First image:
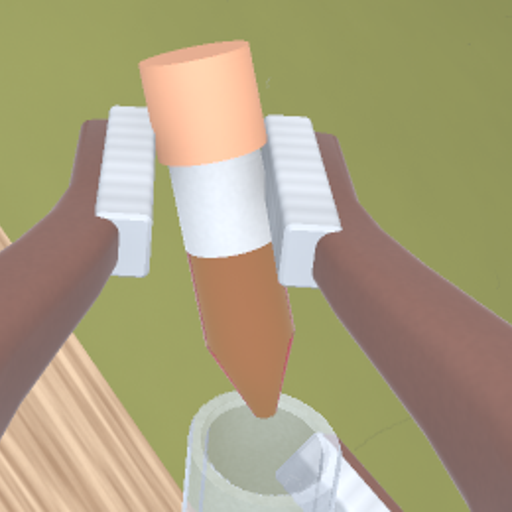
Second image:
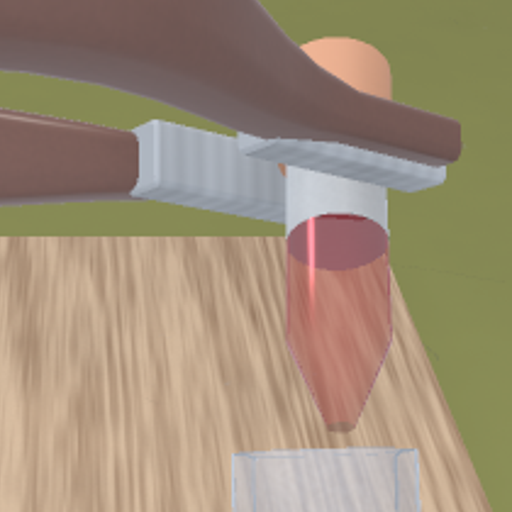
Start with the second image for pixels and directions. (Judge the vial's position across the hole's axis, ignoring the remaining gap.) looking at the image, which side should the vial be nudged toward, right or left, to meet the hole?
left
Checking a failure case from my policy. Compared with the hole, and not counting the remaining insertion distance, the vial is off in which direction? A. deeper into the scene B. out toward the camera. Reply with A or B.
A
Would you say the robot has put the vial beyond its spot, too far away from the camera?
Yes
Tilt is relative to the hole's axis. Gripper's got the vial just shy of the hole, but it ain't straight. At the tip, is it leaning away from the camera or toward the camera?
Toward
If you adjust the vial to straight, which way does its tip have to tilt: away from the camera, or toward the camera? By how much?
Away from the camera, 22 degrees
